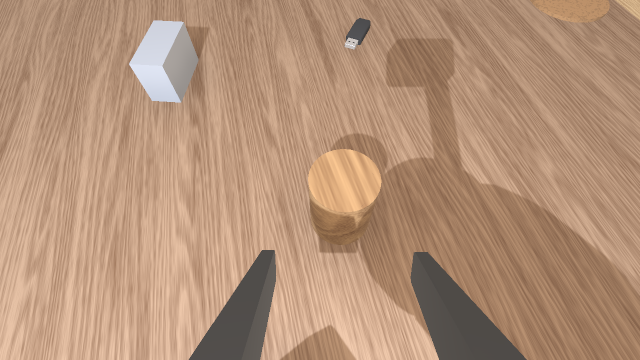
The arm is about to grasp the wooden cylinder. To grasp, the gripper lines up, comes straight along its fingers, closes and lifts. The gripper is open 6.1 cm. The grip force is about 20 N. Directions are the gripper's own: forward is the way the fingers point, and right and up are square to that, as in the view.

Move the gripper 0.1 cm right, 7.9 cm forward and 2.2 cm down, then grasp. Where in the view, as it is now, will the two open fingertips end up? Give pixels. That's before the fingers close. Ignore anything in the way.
[294, 225] and [381, 226]

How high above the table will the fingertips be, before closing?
2.9 cm

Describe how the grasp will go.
It slips out as the fingers close.
